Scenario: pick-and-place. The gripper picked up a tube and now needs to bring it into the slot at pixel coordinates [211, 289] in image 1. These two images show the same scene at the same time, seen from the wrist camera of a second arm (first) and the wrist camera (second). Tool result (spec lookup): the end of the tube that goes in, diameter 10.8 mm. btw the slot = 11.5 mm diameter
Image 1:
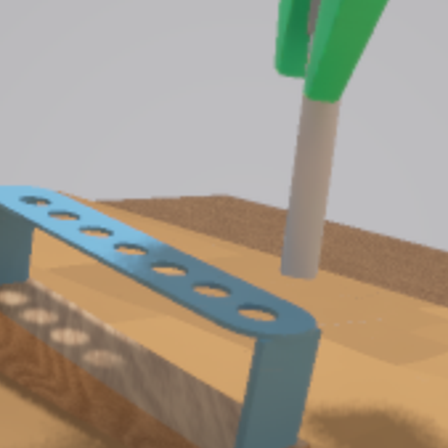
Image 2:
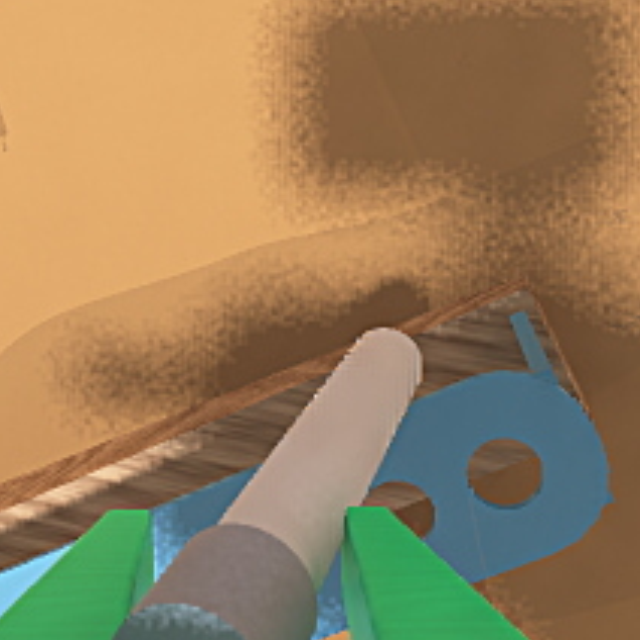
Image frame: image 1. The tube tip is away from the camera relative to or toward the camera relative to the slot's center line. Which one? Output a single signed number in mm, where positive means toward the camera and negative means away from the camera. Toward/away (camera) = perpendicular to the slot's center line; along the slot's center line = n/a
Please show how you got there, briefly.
Image 1: tip at [298, 275], slot at [211, 289]
Image 2: tip at [387, 362], slot at [398, 515]
Let g be the gap along the axis, d the offset away from image 1's camera, and s the offset to the right in image 1
s ≈ 23.1 mm
In image 1 it looks 7.9 mm out along the axis: 0.95 g + 0.31 d - 0.02 s = 7.9
In image 2 it looks -1.7 mm across the axis (right is positive): -0.91 d + 0.41 s = -1.7
Solving: g = 4.8 mm, d = 12.3 mm
So: -12.3
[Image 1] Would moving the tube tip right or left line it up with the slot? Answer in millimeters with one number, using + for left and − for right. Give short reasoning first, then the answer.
Tip at [298, 275], slot at [211, 289]
Gap along the axis ≈ 4.7 mm
Pushed straight in, it lands at [294, 291]
Its miss has a component of 82.3 px right
Scale that way ≈ 3.57 px/mm
Offset = 82.3 / 3.57 = 23.1 mm
So: 23.1
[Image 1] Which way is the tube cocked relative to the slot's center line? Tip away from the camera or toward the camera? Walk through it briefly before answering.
If it were straight, the tube would be seen about 74° from end-on
It's seen about 82° from end-on
Its back end leans 82 - 74 = 8° away from the camera, so its tip points toward the camera
So: toward
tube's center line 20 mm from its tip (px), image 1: [307, 206]
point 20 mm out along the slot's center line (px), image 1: [223, 219]
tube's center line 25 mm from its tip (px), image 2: [351, 419]
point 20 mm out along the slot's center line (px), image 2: [397, 582]
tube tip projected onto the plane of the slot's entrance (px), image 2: [387, 352]
